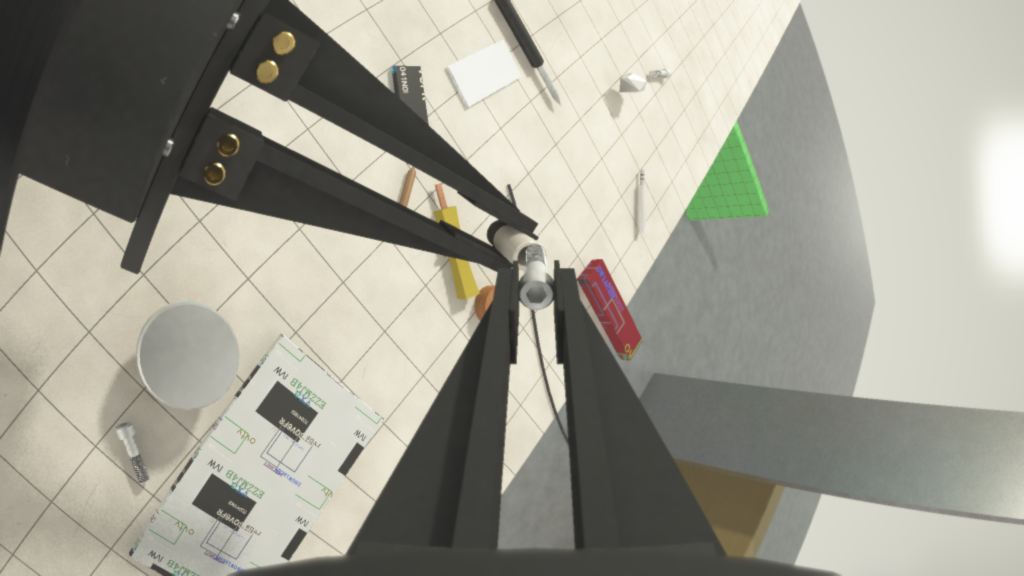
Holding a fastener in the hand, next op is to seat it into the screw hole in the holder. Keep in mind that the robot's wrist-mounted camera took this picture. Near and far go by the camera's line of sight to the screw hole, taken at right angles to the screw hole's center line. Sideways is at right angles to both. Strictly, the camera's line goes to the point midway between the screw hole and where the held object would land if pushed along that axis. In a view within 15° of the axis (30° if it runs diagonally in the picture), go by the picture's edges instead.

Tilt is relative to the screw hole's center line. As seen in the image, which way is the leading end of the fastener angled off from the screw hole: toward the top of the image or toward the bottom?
top
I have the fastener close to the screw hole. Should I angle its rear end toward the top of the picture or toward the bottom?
Top
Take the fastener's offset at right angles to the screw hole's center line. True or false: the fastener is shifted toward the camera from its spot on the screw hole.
True
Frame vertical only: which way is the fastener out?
Toward the top
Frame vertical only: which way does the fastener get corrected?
Toward the bottom
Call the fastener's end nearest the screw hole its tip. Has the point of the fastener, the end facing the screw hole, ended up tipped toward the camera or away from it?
Away from it
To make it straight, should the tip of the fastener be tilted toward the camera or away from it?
The tip should be tilted 18° toward the camera.
